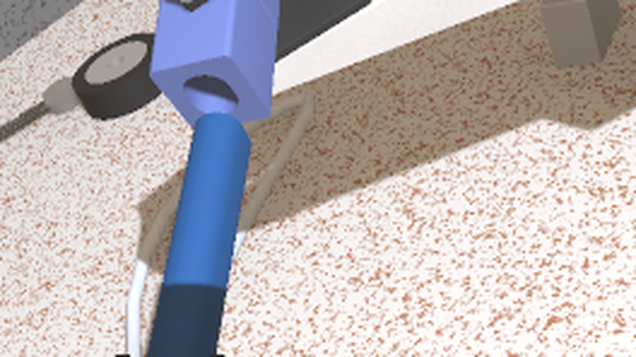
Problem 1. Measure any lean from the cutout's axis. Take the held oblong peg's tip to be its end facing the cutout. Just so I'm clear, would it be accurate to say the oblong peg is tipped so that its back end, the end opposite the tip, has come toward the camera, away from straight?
Yes
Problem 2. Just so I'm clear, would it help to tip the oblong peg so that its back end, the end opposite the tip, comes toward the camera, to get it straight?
No
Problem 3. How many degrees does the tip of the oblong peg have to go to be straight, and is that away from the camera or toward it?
9°, toward the camera
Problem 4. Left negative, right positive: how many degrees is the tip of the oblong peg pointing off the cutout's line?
4°
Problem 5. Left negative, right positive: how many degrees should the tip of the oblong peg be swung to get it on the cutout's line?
-4°
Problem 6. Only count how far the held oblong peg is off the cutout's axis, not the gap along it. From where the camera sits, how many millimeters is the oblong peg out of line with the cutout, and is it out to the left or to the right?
2.6 mm, to the right
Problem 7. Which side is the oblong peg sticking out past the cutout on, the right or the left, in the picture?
right
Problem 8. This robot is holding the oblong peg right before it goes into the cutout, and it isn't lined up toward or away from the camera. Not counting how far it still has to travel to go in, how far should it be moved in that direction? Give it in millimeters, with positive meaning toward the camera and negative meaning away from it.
-5.3 mm
